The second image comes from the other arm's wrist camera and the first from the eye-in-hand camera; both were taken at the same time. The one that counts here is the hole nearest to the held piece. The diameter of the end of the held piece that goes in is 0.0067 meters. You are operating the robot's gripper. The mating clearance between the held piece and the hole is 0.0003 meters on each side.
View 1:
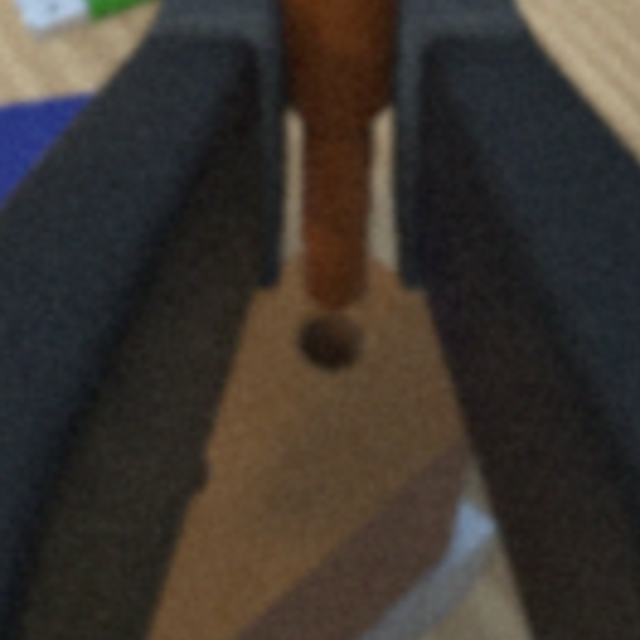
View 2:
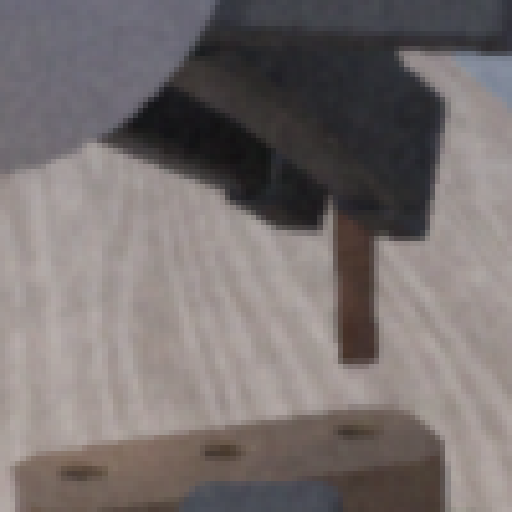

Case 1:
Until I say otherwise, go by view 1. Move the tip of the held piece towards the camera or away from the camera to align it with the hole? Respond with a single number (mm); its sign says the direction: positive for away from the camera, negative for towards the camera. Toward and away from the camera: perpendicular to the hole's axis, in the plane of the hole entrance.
-0.2
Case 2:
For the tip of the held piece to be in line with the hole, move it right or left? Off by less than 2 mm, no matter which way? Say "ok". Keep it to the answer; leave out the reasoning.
ok
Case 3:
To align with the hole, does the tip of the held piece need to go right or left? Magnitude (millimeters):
Left, 0.2 mm
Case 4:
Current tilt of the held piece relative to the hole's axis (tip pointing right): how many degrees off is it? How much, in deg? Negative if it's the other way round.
0
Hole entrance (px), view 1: [332, 337]
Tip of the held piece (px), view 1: [335, 282]
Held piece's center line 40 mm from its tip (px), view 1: [339, 27]
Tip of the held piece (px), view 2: [358, 359]
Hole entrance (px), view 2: [358, 429]
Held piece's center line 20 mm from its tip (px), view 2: [354, 238]
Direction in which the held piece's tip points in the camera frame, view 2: [0.01, 0.95, 0.32]
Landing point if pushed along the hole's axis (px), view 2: [360, 429]
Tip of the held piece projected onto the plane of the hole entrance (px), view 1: [334, 336]
